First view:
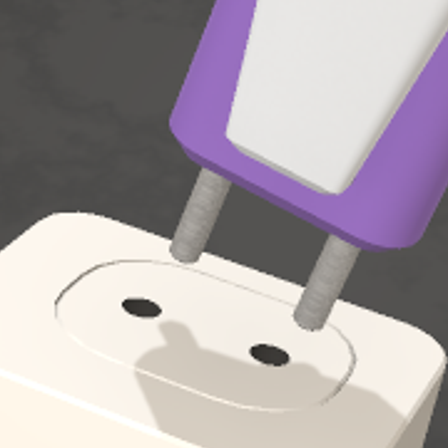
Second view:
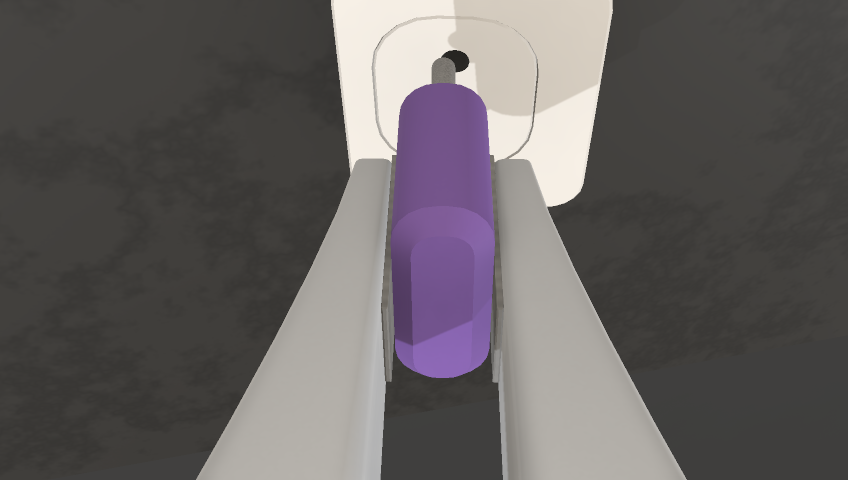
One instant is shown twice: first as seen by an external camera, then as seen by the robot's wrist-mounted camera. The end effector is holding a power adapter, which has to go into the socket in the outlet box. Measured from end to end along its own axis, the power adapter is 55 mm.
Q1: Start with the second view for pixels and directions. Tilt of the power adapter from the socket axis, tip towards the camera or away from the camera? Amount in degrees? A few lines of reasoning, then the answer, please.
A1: If it were straight, the power adapter would be seen about 43° from end-on
It's seen about 33° from end-on
Its back end leans 43 - 33 = 10° towards the camera, so its tip points away from the camera
So: away, 10°
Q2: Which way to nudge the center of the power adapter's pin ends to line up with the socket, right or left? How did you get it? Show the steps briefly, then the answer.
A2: Tip at [443, 109], socket at [454, 98]
Gap along the axis ≈ 7.2 mm
Pushed straight in, it lands at [445, 84]
Its miss has a component of 10.2 px left
Scale that way ≈ 5.03 px/mm
Offset = 10.2 / 5.03 = 2.0 mm
So: right
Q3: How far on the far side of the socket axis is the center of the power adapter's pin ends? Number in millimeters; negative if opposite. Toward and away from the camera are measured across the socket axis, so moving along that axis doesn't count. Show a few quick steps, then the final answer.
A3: The second view: tip at [443, 109], socket at [454, 98]
The first view: tip at [244, 289], socket at [204, 331]
Let g be the gap along the axis, d the offset away from the second view's camera, and s the offset to the right in the second view
s ≈ -2.0 mm
In the second view it looks 2.3 mm out along the axis: 0.68 g + 0.74 d + 0.01 s = 2.3
In the first view it looks 3.9 mm across the axis (right is positive): -0.95 d - 0.31 s = 3.9
Solving: g = 7.2 mm, d = -3.5 mm
So: -3.5
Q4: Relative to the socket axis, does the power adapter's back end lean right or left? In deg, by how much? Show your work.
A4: Tip at [443, 109]
50 mm back along its center line: [442, 290]
If it were straight, that would be at [426, 326]
The difference has a component of 13.6 px right
At about 6.42 px/mm, that's 13.6 / 6.42 = 2.1 mm
Its back end leans asin(2.1 / 50) = 2° that way, so its tip points left
So: right, 2°
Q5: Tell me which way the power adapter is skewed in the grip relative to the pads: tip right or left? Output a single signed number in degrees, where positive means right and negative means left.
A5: 0
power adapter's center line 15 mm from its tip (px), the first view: [283, 200]
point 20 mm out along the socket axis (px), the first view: [234, 201]
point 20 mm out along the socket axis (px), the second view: [449, 171]
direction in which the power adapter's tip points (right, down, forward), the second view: [0.01, -0.65, 0.76]
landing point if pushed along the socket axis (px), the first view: [233, 334]
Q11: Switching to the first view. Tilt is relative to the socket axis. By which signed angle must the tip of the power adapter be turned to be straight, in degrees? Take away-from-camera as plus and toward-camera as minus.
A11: -6°
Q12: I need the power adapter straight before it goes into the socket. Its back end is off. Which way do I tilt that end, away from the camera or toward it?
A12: Away from the camera.
